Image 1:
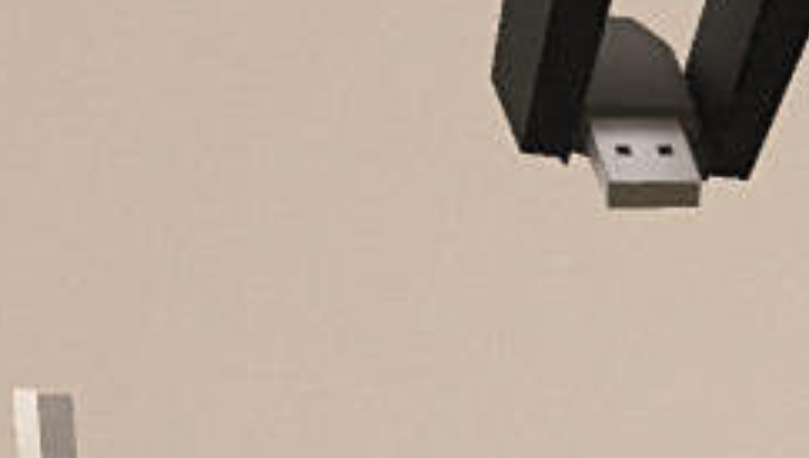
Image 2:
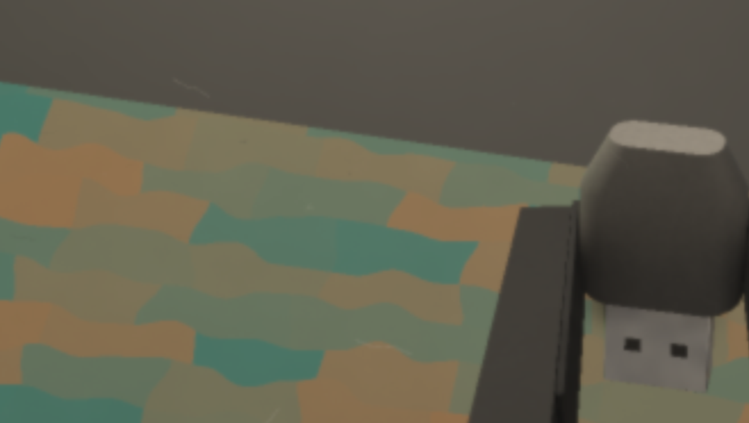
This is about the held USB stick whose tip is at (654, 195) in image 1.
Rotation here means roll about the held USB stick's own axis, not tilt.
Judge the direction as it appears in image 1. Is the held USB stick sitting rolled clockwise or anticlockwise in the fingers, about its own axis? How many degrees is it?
Anticlockwise, 11 degrees
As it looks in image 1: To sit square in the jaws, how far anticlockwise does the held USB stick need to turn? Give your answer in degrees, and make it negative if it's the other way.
-11
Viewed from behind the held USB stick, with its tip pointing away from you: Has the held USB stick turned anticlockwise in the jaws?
No
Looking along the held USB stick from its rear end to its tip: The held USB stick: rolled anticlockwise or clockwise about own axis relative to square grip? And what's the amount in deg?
Clockwise, 11 degrees
